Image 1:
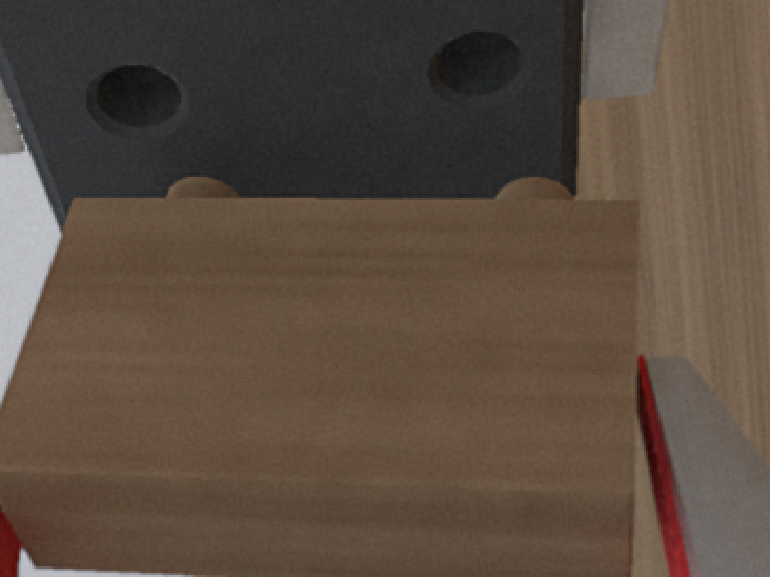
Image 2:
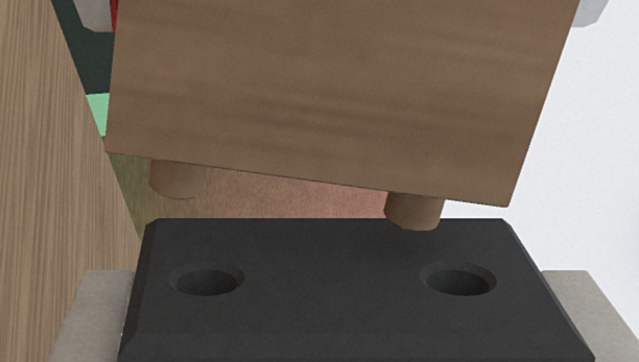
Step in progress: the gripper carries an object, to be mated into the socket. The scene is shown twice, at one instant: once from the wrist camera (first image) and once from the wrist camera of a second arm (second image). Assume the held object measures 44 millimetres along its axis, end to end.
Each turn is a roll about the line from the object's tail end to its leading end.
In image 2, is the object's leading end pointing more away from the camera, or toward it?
Away
